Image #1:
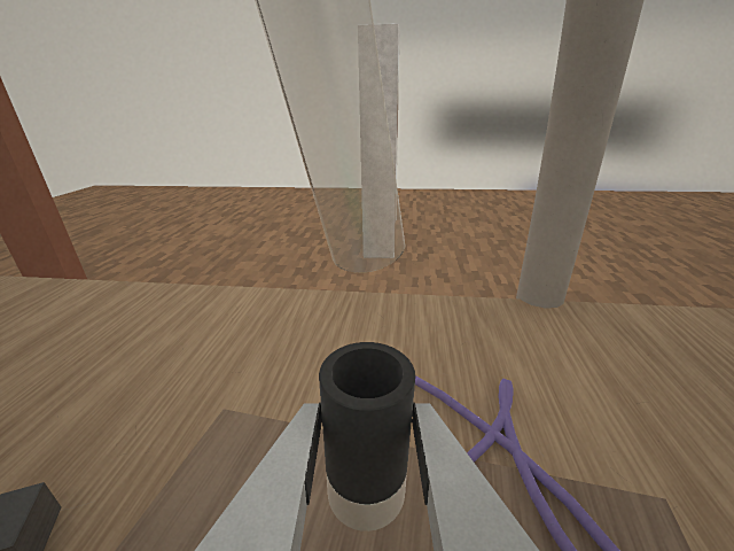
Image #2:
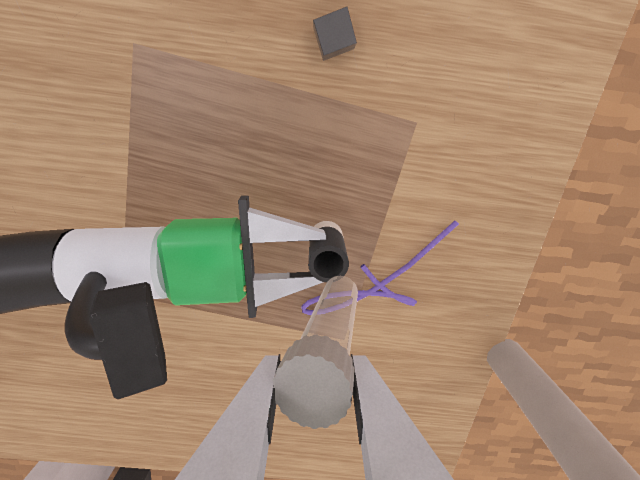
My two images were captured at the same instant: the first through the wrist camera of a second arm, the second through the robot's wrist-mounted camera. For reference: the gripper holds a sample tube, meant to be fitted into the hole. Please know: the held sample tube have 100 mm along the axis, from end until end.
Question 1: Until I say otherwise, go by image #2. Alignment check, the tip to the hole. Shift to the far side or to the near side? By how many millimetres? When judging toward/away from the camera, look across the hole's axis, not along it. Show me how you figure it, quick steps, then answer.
Image #2: tip at x=341, y=291, hole at x=328, y=264
Image #1: tip at x=368, y=252, hole at x=367, y=371
Let g be the gap along the axis, d the offset away from image #2's camera, and s the offset to the right in image #2
s ≈ 6.6 mm
In image #2 it looks 17.6 mm out along the axis: 0.43 g + 0.9 d - 0.03 s = 17.6
In image #1 it looks 33.2 mm out along the axis: 0.74 g + 0.09 d + 0.67 s = 33.2
Solving: g = 38.7 mm, d = 1.3 mm
=> 1.3 mm to the near side
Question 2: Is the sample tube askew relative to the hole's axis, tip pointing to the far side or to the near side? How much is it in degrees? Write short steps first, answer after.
Tip at x=341, y=291
50 mm back along its center line: x=331, y=325
If it were straight, that would be at x=348, y=343
The difference has a component of 17.7 px to the near side
At about 1.69 px/mm, that's 17.7 / 1.69 = 10.5 mm
Its back end leans asin(10.5 / 50) = 12° that way, so its tip points to the far side
=> 12 deg to the far side
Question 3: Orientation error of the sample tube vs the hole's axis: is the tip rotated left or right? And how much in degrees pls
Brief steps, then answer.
Tip at x=341, y=291
50 mm back along its center line: x=331, y=325
If it were straight, that would be at x=348, y=343
The difference has a component of 15.4 px left
At about 2.06 px/mm, that's 15.4 / 2.06 = 7.5 mm
Its back end leans asin(7.5 / 50) = 9° that way, so its tip points right
=> 9 deg right
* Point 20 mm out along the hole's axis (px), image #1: x=367, y=319
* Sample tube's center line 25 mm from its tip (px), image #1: x=350, y=169
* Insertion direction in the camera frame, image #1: [-0.01, 0.89, 0.46]
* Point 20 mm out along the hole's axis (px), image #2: x=329, y=277
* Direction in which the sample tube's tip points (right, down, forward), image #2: [0.16, -0.17, 0.97]
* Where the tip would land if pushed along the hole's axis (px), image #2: x=337, y=265
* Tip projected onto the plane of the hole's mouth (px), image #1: x=368, y=357
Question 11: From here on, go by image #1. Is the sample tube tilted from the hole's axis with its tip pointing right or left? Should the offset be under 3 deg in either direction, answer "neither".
Right
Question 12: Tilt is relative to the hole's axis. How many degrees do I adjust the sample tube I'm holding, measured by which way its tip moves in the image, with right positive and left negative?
-11°
